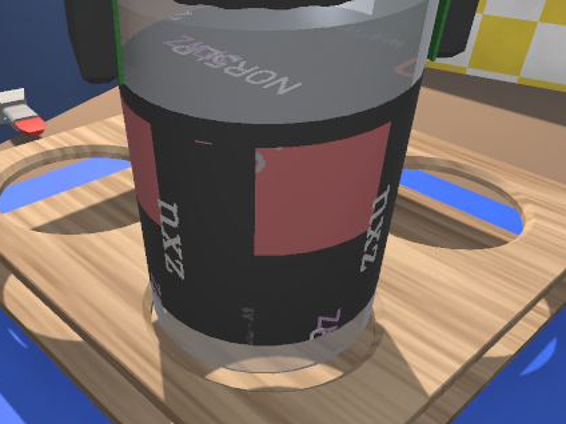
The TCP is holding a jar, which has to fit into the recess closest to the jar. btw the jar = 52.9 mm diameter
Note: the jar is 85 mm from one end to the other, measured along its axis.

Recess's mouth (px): [263, 301]
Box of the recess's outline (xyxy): [150, 239, 377, 384]
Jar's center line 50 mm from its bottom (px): [266, 98]
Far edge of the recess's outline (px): [268, 240]
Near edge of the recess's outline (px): [255, 384]
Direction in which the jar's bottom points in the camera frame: [0.03, 0.70, 0.71]
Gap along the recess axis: 2.5 mm
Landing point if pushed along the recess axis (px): [260, 302]
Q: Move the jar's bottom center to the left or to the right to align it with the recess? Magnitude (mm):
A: Right, 0.5 mm
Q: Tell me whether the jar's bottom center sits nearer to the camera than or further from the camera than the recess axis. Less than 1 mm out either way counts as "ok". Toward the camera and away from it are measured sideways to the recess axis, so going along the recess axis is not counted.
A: ok
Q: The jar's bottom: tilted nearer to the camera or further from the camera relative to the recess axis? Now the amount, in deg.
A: Further, 5 deg
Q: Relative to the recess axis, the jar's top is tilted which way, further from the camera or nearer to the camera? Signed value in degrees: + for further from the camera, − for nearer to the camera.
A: -5
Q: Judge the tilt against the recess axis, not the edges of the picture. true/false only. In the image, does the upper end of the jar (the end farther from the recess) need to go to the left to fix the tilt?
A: false
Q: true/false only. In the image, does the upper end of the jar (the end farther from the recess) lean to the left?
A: true
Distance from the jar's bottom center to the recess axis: 0.7 mm
